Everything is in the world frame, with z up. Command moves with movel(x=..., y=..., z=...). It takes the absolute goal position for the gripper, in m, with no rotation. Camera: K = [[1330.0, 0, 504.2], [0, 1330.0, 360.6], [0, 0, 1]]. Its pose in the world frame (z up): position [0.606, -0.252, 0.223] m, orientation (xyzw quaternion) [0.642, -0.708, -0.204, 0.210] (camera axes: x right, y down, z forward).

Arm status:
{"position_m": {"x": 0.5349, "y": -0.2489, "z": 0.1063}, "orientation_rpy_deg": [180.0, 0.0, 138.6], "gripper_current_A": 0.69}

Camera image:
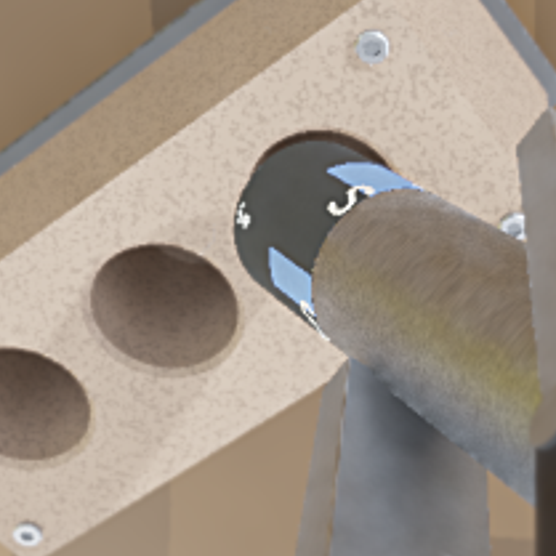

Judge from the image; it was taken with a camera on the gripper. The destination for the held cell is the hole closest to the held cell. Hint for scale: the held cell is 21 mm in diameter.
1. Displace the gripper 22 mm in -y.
movel(x=0.5349, y=-0.2709, z=0.1063)

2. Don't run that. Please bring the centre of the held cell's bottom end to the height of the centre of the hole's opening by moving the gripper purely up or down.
movel(x=0.5349, y=-0.2489, z=0.0902)
